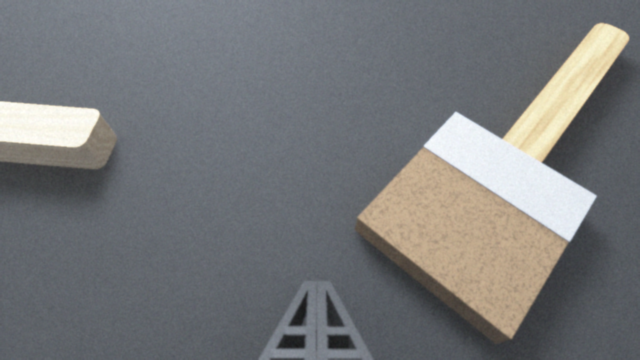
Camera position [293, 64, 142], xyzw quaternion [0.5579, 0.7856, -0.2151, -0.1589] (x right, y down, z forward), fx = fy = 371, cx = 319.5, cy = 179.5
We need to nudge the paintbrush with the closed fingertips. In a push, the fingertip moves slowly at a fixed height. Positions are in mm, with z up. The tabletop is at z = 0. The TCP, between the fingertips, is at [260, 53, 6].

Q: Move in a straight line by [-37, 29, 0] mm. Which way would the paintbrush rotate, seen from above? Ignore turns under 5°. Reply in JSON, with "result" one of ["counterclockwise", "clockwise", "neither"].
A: {"result": "neither"}

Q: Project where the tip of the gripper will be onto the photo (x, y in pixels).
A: [417, 225]

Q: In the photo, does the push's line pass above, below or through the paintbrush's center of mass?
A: Through it
